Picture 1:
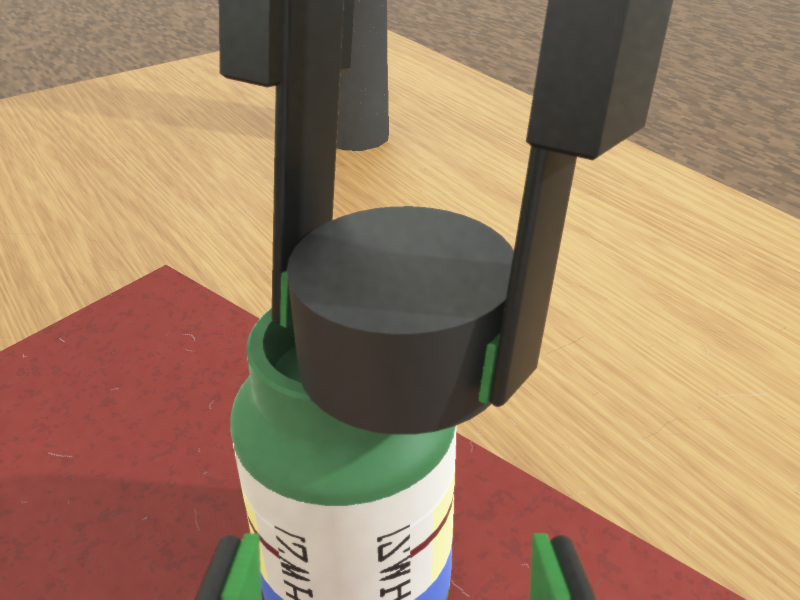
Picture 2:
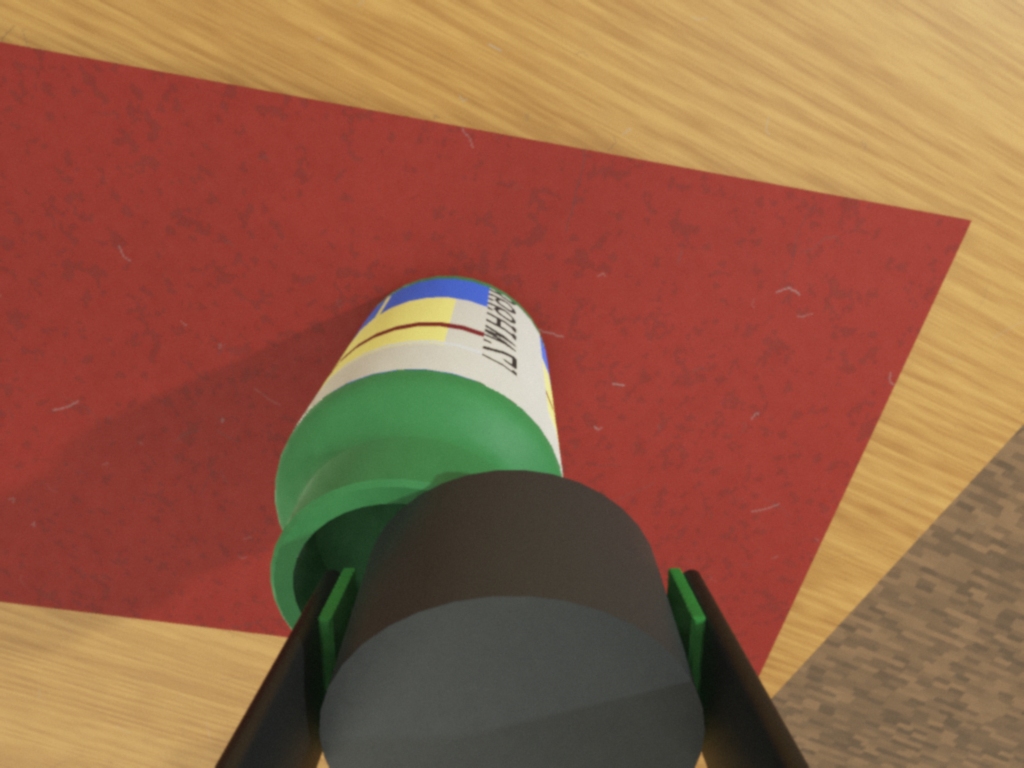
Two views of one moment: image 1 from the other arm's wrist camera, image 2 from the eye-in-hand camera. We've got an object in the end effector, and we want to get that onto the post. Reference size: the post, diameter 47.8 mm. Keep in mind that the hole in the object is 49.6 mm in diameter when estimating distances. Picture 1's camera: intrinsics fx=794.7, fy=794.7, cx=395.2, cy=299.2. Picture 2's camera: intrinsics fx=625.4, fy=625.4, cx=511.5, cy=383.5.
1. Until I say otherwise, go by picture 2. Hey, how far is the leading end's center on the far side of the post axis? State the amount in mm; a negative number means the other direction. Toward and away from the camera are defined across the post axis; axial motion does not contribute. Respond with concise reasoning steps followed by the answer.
Picture 2: leading end at (512, 594), post at (401, 593)
Picture 1: leading end at (403, 359), post at (338, 336)
Let g be the gap along the axis, d the offset away from picture 2's camera, and s the offset to the right in picture 2
s ≈ 19.8 mm
In picture 2 it looks -3.3 mm out along the axis: 0.69 g + 0.72 d - 0.09 s = -3.3
In picture 1 it looks -7.2 mm out along the axis: 0.78 g - 0.45 d - 0.43 s = -7.2
Solving: g = 0.3 mm, d = -2.4 mm
Answer: -2.4
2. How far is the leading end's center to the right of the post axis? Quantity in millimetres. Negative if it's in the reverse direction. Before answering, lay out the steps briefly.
Leading end at (512, 594), post at (401, 593)
Gap along the axis ≈ 0.4 mm
Pushed straight on, it lands at (512, 592)
Its miss has a component of 109.5 px right
Scale that way ≈ 5.52 px/mm
Offset = 109.5 / 5.52 = 19.8 mm
Answer: 19.8
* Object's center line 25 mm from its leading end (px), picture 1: (402, 277)
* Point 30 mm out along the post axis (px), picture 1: (330, 238)
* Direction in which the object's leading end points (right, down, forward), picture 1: [0.02, 0.81, 0.59]
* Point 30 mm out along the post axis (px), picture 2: (366, 749)
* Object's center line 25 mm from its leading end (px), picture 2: (511, 717)
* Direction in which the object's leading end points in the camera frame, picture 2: [0.00, -0.41, 0.91]
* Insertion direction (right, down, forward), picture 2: [0.00, -0.41, 0.91]
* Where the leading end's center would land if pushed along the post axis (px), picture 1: (404, 360)
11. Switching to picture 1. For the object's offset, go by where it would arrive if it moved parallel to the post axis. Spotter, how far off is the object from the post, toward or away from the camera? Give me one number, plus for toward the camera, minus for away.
+11.1 mm
